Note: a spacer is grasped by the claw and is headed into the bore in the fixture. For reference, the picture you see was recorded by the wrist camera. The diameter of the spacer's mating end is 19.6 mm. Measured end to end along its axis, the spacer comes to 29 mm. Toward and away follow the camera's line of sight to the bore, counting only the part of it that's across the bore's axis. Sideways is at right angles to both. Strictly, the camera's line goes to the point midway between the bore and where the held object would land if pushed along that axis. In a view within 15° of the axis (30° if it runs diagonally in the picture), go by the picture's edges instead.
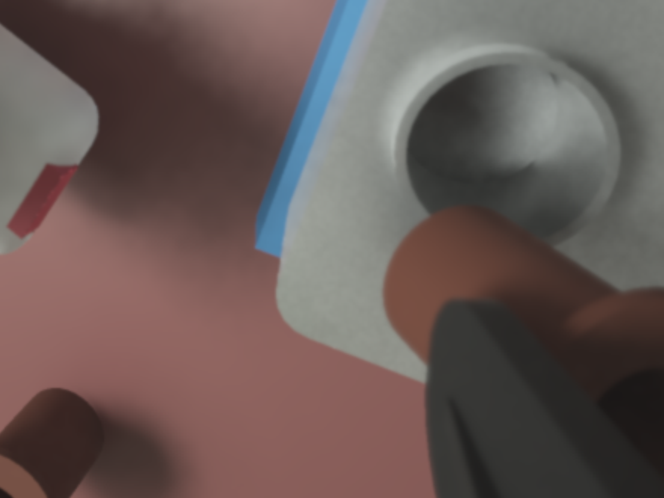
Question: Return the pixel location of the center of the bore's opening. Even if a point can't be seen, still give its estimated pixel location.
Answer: (504, 156)
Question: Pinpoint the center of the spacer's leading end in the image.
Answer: (455, 280)
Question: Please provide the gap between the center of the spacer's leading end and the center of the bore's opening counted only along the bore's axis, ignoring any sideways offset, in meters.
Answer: 0.0062
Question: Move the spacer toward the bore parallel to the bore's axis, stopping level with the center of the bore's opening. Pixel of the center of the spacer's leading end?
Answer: (449, 258)
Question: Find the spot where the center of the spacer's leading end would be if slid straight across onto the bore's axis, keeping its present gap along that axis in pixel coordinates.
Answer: (514, 173)
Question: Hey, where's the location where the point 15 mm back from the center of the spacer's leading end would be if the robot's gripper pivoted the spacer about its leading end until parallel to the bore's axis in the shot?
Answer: (475, 345)
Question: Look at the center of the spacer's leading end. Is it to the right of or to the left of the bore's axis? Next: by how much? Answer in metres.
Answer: 0.0112 m left
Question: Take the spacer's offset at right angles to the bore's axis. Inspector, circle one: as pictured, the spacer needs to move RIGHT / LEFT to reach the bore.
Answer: Right
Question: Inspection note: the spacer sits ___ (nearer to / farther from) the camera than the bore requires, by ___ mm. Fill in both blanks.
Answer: Farther from, 10.3 mm
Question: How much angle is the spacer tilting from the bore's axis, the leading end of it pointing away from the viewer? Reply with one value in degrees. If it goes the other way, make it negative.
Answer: -12.0
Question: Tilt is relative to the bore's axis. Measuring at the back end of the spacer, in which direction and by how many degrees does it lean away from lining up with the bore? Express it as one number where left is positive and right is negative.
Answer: -21.3°
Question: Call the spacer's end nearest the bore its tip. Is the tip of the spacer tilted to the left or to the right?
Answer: The tip is tilted to the left.
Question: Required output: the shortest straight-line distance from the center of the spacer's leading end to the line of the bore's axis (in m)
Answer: 0.0152
